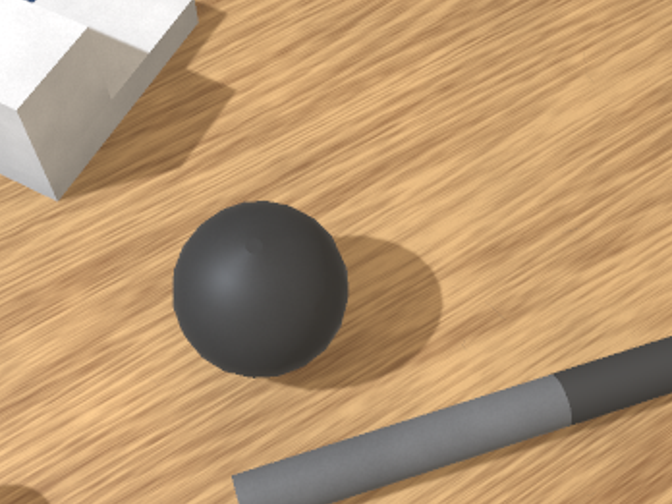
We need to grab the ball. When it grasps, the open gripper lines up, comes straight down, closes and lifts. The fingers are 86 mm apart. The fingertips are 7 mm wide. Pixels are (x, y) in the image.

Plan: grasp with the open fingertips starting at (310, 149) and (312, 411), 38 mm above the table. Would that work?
No.
